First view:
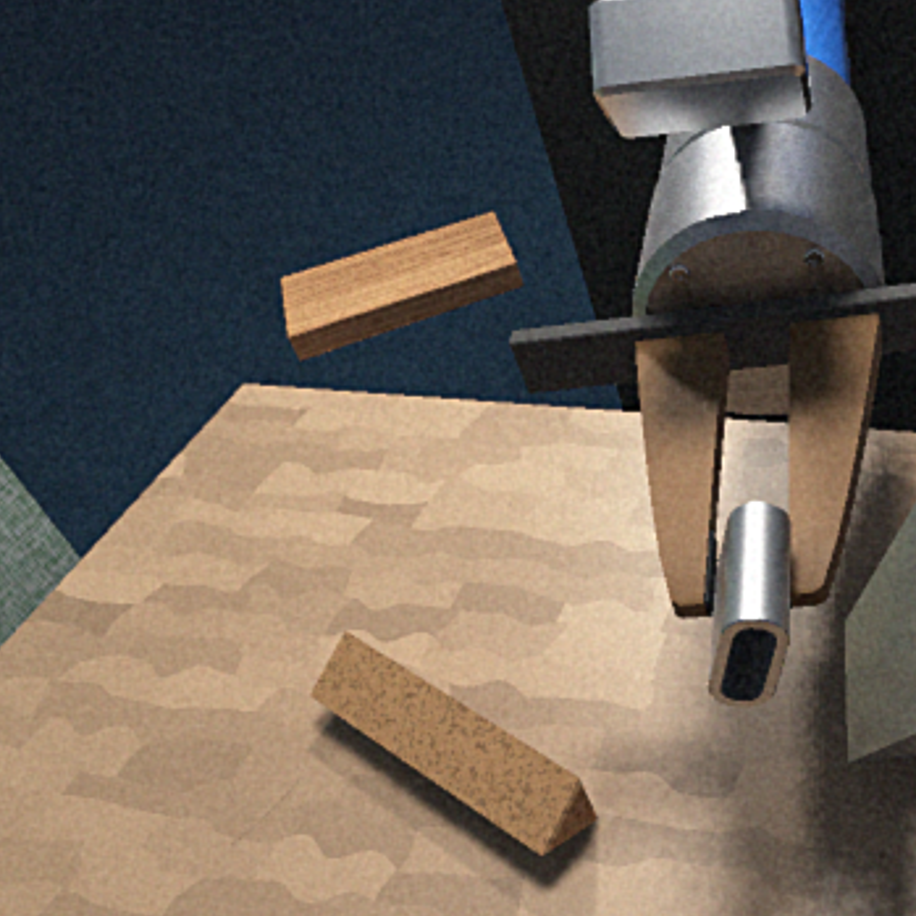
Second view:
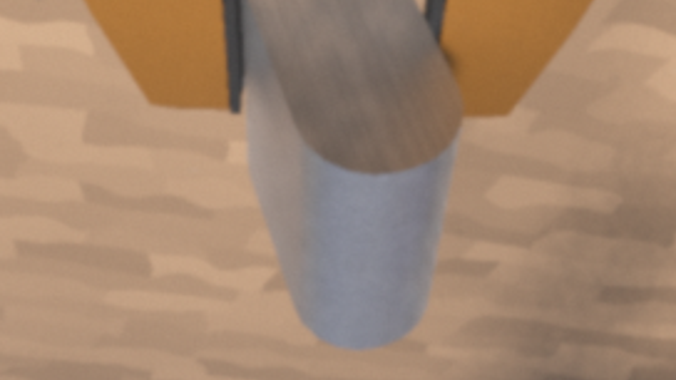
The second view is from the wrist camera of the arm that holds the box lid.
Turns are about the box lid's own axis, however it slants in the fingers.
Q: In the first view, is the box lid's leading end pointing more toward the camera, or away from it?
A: Toward
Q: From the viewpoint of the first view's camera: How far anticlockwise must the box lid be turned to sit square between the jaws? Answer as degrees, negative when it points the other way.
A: 19
